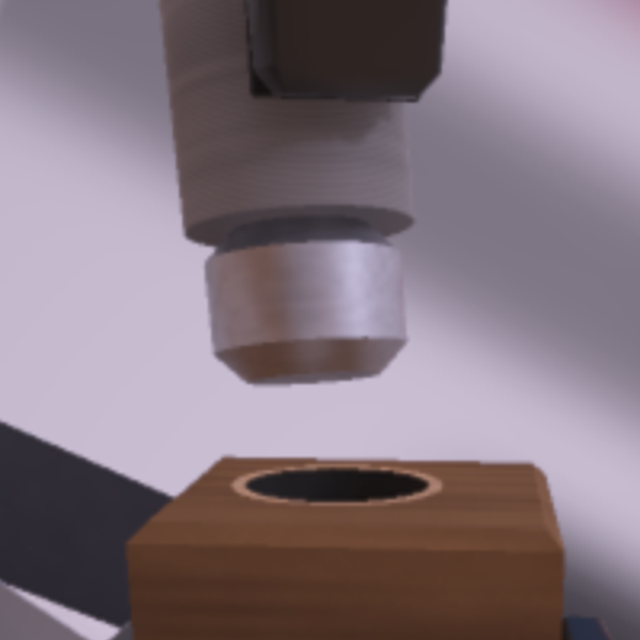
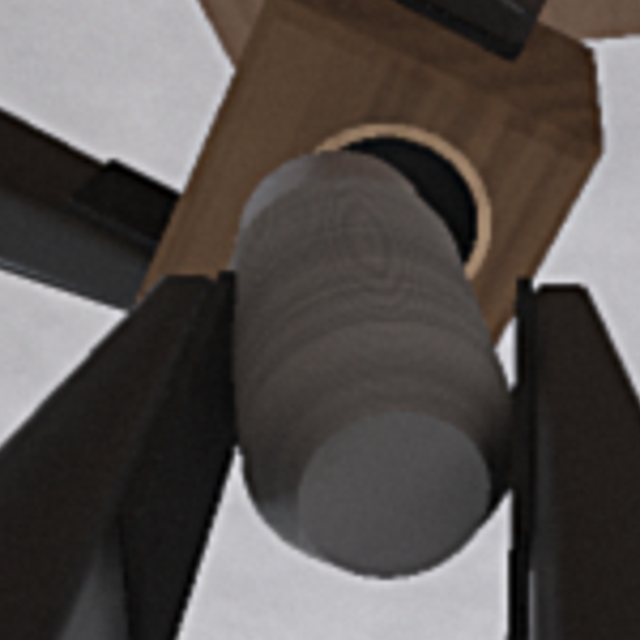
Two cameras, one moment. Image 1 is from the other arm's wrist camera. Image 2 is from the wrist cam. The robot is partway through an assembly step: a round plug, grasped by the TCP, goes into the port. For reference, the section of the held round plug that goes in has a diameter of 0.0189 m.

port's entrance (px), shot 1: [337, 484]
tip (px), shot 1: [313, 378]
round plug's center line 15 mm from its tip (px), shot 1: [299, 218]
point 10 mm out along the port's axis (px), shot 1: [336, 387]
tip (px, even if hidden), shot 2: [331, 230]
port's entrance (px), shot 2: [388, 221]
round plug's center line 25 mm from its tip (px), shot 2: [357, 341]
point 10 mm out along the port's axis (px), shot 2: [381, 260]
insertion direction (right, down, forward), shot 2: [0.02, -0.47, 0.88]
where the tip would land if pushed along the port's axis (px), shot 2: [343, 186]
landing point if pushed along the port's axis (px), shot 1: [316, 495]
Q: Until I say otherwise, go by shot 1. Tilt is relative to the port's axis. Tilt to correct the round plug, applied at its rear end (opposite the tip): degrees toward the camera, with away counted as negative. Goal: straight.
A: 10°
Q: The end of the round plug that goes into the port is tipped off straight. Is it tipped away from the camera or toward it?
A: toward
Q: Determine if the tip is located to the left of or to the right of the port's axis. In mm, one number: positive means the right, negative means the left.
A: -2.2
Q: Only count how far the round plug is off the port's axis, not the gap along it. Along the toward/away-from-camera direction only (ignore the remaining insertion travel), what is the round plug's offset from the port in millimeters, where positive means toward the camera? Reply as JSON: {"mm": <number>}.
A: {"mm": 5.7}
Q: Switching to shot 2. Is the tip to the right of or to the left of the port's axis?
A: left
